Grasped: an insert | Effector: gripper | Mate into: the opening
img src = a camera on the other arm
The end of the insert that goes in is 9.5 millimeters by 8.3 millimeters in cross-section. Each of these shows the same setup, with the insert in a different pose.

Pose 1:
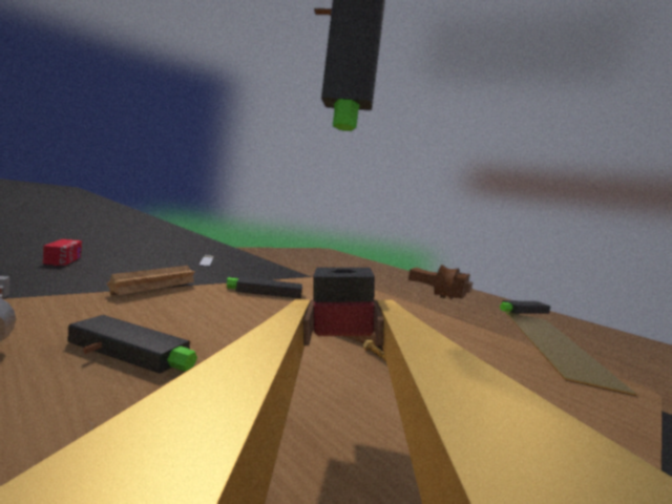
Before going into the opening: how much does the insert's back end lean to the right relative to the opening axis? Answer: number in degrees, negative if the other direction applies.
7
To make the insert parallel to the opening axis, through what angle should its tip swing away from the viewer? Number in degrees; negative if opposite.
5
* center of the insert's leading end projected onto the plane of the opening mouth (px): [344, 273]
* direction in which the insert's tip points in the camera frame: [-0.12, 0.99, 0.03]

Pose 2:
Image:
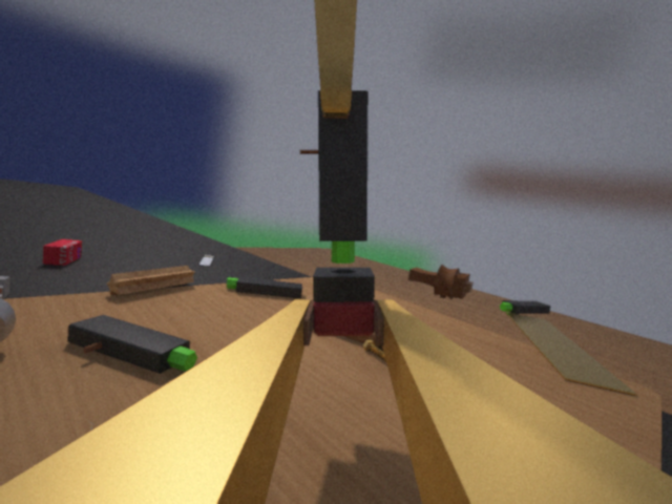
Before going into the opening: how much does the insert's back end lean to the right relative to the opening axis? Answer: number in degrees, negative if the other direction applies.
0
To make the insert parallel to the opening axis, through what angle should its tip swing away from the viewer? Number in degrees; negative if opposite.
0
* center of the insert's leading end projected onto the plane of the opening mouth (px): [343, 272]
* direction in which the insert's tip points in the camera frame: [0.00, 0.99, 0.11]

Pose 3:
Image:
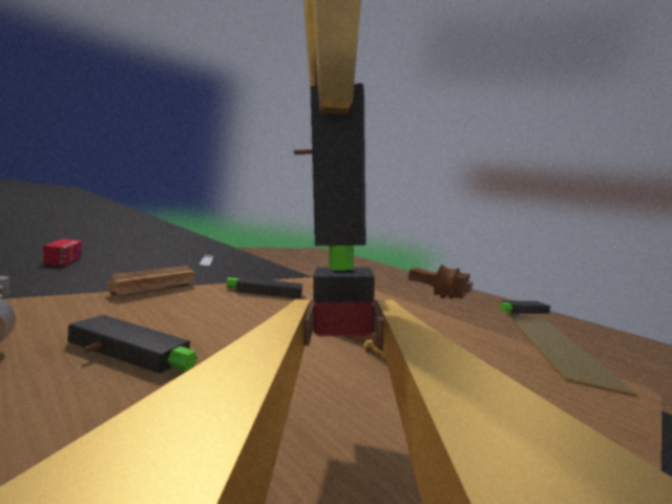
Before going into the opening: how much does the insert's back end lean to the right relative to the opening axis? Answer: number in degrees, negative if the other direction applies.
-1
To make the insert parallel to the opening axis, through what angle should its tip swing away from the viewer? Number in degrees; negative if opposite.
0
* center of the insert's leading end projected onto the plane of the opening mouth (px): [341, 276]
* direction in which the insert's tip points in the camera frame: [0.02, 0.99, 0.11]

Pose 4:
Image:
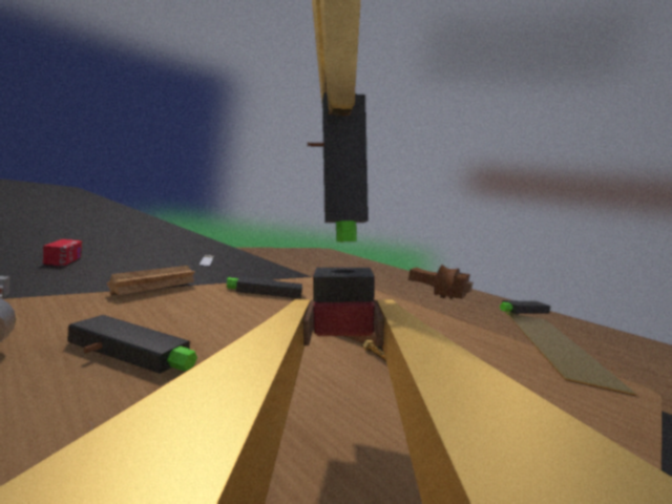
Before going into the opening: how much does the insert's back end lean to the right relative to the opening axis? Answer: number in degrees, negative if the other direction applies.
-1
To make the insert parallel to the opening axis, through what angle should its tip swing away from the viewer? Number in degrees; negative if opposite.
8
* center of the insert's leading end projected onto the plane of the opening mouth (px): [346, 266]
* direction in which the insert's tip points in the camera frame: [0.02, 1.00, -0.02]

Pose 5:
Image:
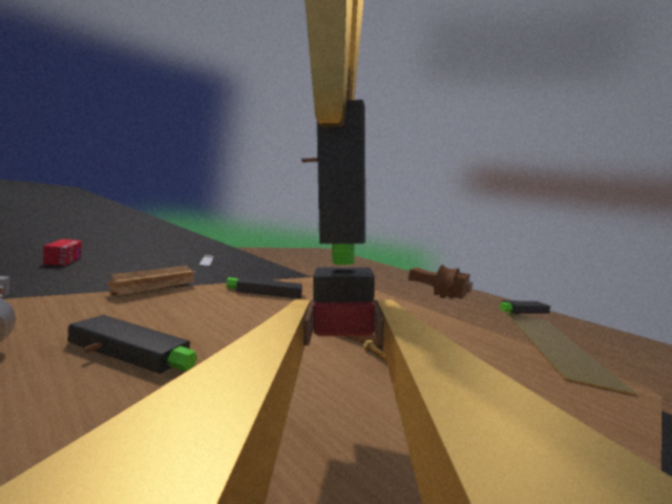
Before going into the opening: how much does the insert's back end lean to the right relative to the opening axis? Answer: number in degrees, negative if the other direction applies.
-1
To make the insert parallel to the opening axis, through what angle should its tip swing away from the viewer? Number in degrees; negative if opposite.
0
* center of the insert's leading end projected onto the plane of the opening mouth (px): [343, 269]
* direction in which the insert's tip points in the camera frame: [0.01, 0.99, 0.11]

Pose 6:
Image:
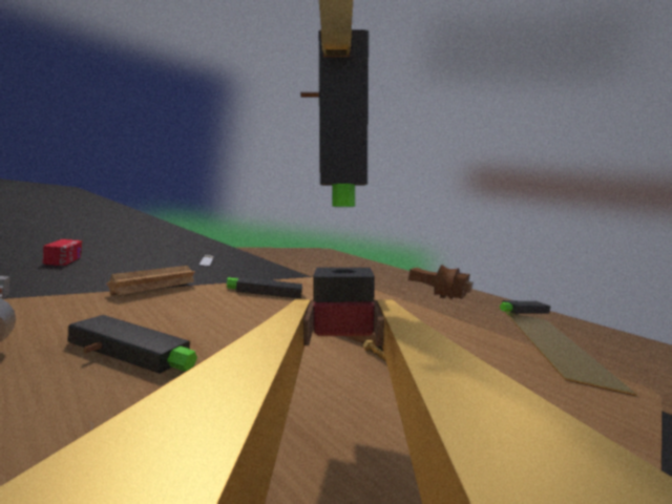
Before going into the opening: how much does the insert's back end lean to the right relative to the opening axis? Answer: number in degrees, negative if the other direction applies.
0
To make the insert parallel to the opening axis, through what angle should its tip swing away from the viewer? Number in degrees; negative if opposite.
0
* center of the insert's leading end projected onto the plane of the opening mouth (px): [343, 271]
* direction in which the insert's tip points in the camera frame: [0.00, 0.99, 0.11]

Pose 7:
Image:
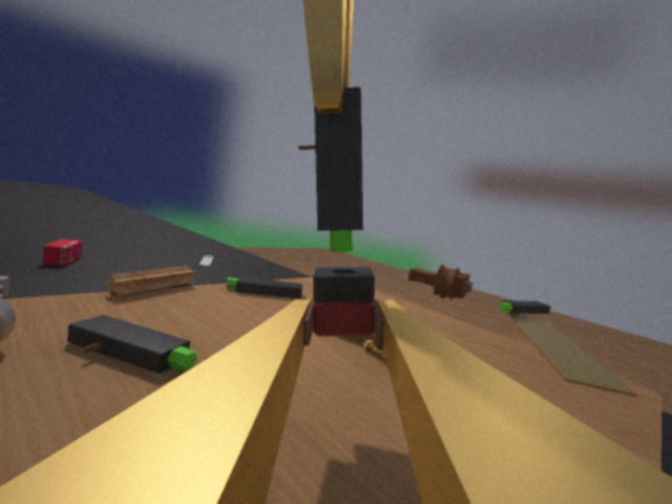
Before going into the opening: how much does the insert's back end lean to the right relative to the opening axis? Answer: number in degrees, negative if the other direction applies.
-1
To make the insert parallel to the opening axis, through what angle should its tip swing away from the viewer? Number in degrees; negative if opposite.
2
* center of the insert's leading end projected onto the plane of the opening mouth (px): [341, 270]
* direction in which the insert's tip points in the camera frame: [0.02, 1.00, 0.08]

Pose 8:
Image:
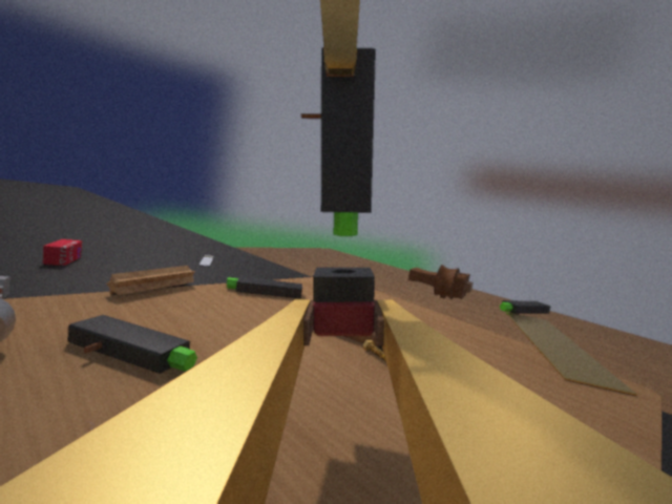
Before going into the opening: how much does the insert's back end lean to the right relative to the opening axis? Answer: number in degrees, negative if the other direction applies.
1
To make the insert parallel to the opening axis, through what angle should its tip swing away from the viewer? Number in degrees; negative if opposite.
-2
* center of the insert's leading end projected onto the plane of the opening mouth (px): [345, 275]
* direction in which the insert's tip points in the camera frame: [-0.01, 0.99, 0.15]
